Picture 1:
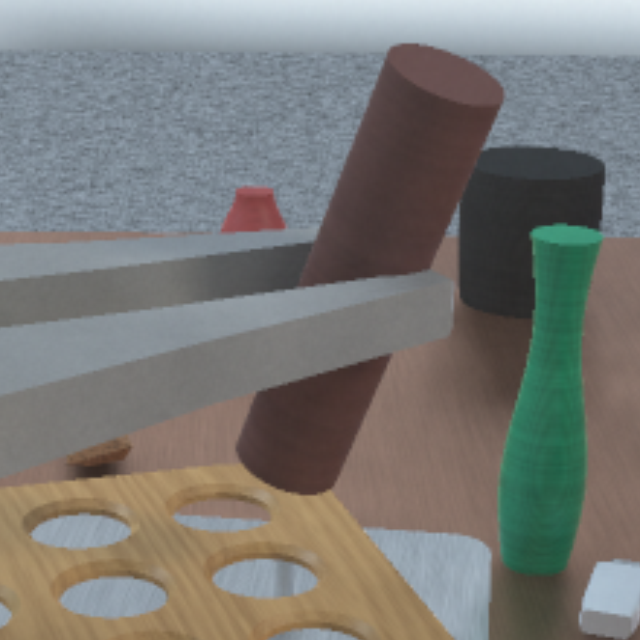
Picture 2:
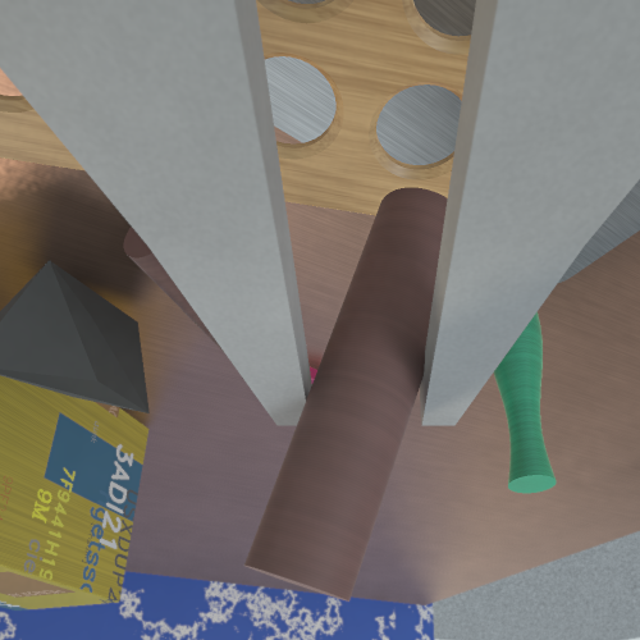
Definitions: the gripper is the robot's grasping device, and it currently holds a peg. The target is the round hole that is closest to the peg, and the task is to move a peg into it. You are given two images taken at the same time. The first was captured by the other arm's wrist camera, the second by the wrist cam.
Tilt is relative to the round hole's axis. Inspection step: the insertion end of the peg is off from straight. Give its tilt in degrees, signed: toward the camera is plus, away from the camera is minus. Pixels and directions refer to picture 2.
8°

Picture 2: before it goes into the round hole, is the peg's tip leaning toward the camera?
yes

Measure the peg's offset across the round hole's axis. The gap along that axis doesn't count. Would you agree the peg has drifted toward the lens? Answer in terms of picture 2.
No

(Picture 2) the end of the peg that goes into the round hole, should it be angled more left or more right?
left

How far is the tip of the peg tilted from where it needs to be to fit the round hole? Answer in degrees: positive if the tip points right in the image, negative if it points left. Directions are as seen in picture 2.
+19°
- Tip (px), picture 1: (287, 460)
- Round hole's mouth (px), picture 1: (265, 569)
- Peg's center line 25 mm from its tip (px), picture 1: (331, 354)
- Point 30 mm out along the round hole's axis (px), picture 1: (268, 427)
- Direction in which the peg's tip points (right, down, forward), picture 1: [-0.30, 0.73, 0.61]
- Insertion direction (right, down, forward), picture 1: [-0.01, 0.89, 0.46]
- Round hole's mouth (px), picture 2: (422, 134)
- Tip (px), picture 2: (424, 222)
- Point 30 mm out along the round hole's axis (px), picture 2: (428, 234)
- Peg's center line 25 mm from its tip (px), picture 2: (389, 321)
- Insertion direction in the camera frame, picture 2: [0.00, -0.91, 0.42]
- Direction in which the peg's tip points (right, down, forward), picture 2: [0.31, -0.92, 0.24]
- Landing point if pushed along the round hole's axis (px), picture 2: (420, 150)
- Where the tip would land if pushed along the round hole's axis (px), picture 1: (284, 565)
